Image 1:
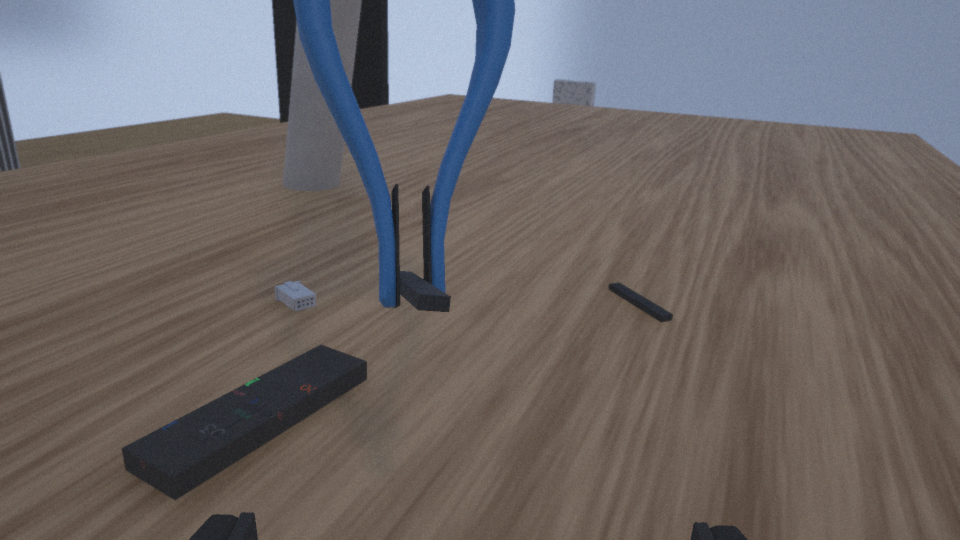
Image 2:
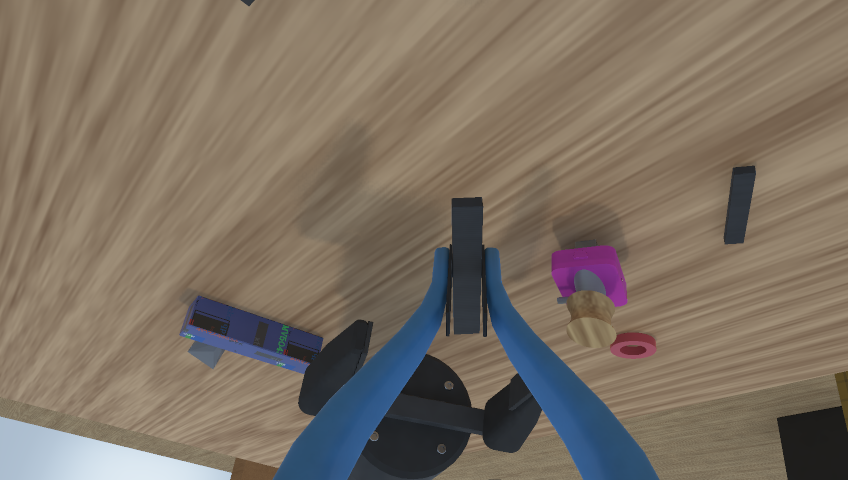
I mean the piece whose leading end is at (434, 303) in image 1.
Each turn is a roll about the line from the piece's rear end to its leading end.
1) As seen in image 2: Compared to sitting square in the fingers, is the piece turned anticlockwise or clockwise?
anticlockwise

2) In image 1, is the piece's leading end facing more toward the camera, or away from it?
toward

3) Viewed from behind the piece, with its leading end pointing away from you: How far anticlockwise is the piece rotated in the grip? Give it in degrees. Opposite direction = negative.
+4
